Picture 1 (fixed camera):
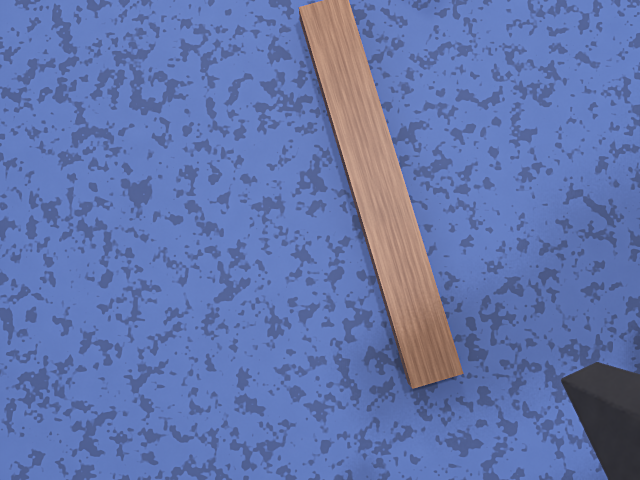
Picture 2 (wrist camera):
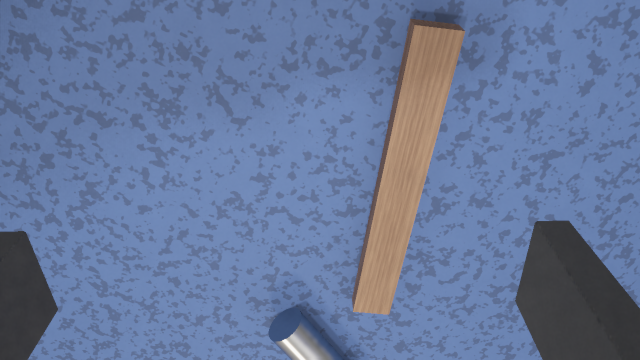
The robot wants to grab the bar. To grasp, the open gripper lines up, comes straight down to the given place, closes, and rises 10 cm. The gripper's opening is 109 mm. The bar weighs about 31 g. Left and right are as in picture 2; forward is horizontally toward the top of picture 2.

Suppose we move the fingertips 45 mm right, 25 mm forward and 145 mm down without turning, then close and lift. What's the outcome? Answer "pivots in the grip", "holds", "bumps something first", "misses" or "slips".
holds

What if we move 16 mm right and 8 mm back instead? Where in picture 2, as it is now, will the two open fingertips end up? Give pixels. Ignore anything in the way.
(120, 299) and (584, 291)

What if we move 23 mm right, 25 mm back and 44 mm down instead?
(198, 240) and (528, 233)
